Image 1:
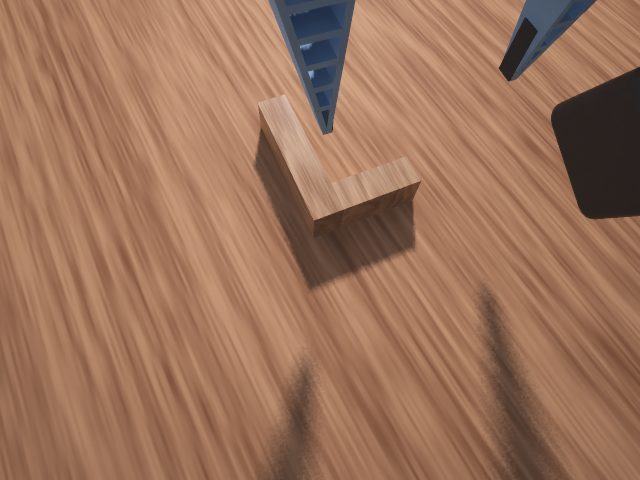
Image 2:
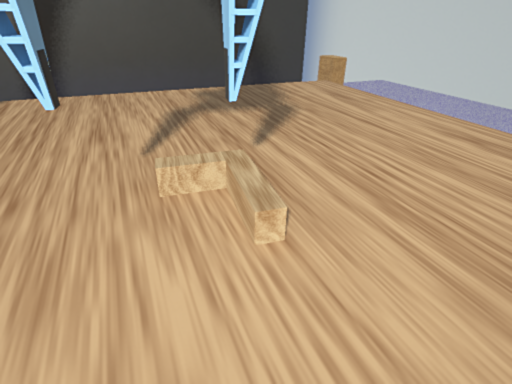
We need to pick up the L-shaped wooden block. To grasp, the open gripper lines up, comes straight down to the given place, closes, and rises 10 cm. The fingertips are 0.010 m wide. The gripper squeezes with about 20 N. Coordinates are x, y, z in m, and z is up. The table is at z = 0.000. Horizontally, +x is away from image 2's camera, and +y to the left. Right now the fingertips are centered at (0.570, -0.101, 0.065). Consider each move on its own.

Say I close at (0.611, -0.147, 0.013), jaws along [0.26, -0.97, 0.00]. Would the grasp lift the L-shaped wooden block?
No

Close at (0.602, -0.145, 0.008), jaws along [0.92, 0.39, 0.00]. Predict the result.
A finger hits the L-shaped wooden block on the way in.

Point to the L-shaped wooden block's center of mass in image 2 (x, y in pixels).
(226, 183)
